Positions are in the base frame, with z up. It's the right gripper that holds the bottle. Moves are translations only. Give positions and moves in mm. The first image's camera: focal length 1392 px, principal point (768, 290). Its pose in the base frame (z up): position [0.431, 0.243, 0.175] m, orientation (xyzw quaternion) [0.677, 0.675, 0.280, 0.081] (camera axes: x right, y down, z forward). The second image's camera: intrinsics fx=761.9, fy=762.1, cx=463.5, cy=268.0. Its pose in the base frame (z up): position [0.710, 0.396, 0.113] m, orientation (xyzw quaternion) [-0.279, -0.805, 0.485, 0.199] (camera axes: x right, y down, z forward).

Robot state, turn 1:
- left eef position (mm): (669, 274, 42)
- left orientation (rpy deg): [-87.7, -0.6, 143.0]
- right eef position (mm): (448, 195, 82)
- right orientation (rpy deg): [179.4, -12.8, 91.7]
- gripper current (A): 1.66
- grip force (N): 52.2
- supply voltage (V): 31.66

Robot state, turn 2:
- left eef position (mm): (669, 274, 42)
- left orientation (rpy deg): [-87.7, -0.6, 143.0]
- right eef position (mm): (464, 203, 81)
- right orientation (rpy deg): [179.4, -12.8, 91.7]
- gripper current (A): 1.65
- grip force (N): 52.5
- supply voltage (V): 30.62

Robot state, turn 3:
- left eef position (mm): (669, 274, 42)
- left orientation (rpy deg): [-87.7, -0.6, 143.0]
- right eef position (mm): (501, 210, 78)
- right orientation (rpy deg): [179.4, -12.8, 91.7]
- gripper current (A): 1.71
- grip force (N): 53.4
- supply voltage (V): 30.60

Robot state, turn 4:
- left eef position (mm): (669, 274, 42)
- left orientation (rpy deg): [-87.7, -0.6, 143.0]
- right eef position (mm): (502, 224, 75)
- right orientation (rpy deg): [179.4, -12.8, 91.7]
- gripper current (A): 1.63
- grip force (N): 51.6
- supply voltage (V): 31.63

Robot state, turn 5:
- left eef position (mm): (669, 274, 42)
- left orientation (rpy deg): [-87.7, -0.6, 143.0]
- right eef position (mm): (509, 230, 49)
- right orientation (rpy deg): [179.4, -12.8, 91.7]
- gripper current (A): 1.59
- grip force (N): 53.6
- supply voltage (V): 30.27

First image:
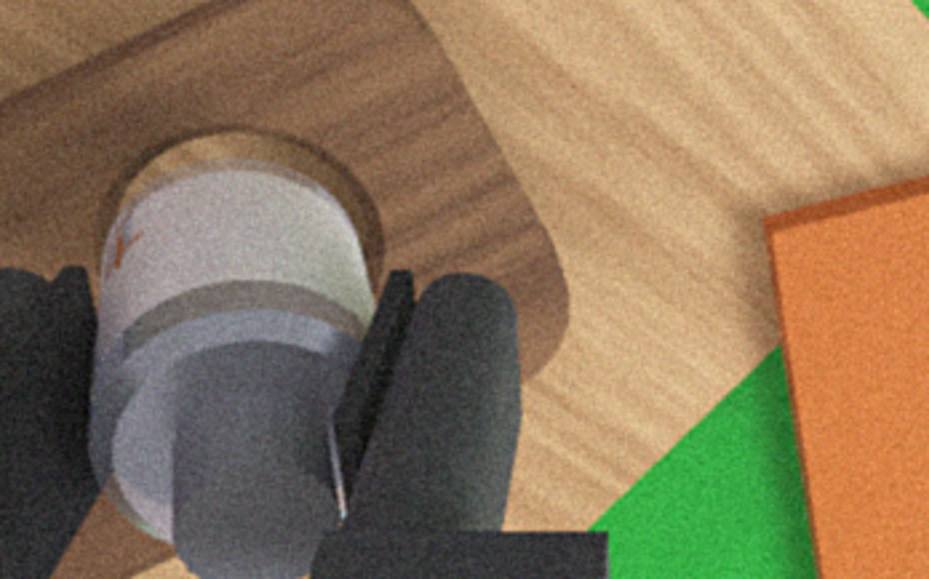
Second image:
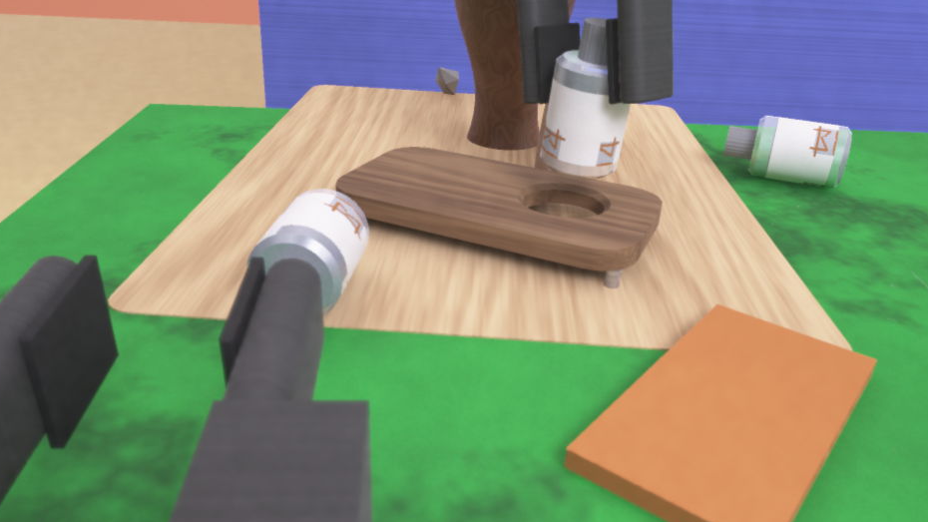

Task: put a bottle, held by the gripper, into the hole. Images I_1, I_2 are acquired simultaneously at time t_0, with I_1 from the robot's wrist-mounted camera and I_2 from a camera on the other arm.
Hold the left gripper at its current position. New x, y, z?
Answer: (669, 274, 42)

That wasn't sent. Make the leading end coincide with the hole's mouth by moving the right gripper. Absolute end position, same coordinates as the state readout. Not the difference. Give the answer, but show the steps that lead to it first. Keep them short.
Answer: Now at (509, 230, 49)
Move by (5, 0, -12)
x: 509 + 5 = 514
y: 230 + 0 = 230
z: 49 - 12 = 37
=> (514, 230, 37)
